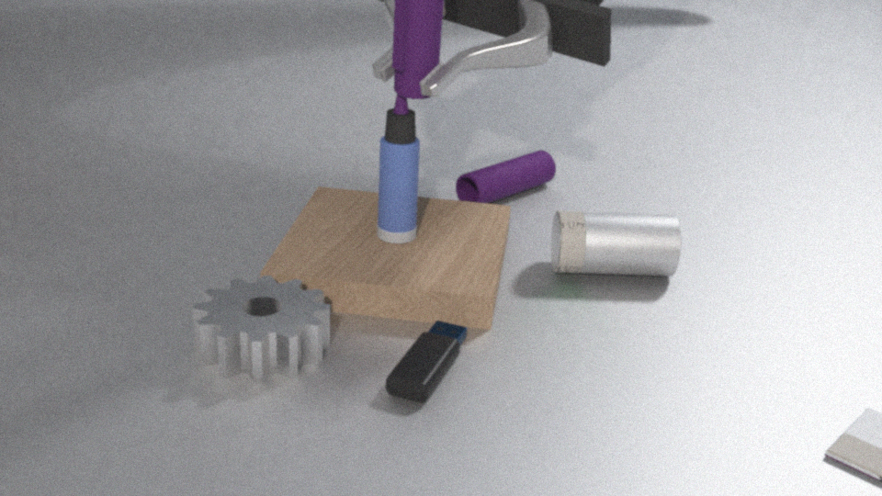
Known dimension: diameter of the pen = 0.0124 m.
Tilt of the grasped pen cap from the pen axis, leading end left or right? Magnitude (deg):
1° left
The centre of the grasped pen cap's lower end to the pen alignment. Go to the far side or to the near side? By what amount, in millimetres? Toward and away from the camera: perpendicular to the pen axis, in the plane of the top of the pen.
1 mm to the near side
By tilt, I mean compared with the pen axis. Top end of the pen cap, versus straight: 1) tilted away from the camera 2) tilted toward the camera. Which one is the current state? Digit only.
2
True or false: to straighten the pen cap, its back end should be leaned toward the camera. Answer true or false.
false
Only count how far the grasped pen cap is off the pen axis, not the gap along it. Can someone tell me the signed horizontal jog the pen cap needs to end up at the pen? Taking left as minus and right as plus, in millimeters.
-5 mm
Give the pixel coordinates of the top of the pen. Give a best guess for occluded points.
[401, 93]
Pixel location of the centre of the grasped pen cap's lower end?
[415, 90]
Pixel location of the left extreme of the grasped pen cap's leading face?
[393, 88]
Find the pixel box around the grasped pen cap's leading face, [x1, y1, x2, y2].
[393, 81, 437, 99]
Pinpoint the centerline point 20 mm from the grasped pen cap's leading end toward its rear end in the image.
[418, 41]
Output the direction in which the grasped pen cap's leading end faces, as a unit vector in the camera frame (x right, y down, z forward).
[-0.07, 0.83, 0.56]
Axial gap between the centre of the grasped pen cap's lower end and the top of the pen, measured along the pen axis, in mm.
1 mm
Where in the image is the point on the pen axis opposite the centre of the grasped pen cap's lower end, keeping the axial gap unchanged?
[401, 90]
